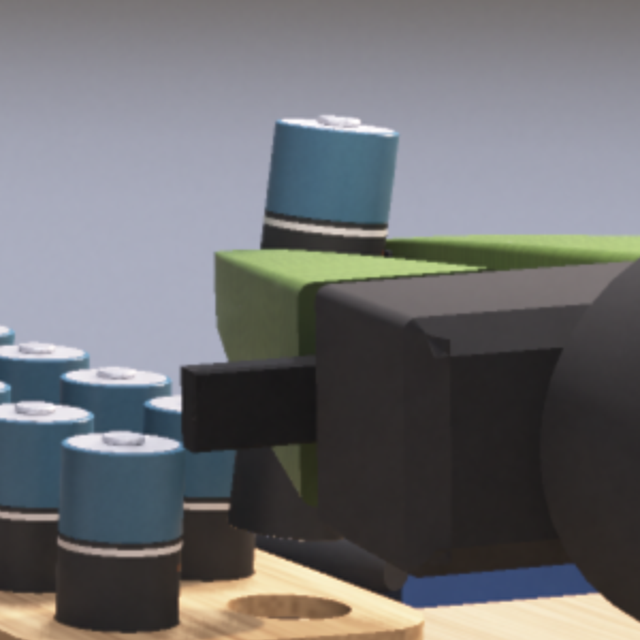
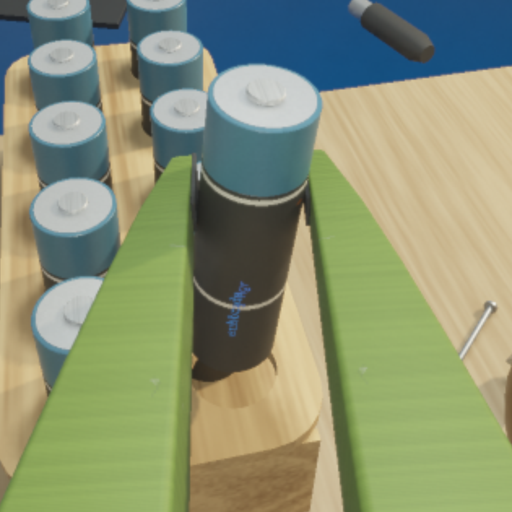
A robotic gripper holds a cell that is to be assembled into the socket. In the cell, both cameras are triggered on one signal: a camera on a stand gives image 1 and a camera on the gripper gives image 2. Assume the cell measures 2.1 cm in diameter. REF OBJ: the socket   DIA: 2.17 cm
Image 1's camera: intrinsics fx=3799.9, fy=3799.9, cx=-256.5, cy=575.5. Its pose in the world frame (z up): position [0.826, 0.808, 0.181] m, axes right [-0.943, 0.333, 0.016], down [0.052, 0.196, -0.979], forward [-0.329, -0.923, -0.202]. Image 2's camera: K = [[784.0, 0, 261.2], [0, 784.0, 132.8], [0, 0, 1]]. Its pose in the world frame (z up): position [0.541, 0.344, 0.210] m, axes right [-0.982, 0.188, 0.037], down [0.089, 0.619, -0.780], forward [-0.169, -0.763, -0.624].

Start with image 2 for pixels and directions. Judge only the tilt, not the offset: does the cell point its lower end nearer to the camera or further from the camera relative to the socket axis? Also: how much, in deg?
0 deg
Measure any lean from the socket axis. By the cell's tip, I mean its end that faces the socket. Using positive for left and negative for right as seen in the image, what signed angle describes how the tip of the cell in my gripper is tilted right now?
5°
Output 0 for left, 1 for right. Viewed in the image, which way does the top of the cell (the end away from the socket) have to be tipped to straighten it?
0
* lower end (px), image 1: (287, 530)
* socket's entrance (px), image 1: (289, 606)
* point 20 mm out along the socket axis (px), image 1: (294, 493)
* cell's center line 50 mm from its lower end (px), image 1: (323, 243)
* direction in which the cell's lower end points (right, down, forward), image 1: [-0.09, 0.98, 0.18]
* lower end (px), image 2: (230, 335)
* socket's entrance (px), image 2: (233, 369)
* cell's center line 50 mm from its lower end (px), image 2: (253, 177)
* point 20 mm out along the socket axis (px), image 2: (234, 317)
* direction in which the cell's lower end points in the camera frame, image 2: [-0.12, 0.78, 0.62]
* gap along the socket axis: 0.0136 m
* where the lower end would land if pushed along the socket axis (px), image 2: (229, 369)
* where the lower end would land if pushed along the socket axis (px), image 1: (284, 607)
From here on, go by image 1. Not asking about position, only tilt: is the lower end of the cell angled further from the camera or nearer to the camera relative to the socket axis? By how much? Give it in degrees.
nearer, 2 deg
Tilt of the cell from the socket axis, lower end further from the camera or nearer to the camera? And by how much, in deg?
nearer, 2 deg
